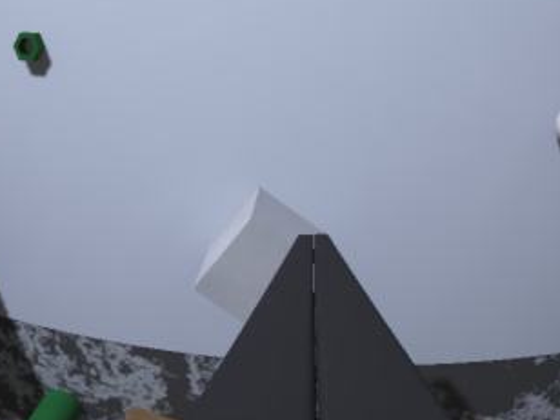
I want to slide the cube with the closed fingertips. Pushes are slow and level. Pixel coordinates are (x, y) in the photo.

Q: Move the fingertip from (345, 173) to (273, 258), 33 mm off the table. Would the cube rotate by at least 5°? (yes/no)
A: no
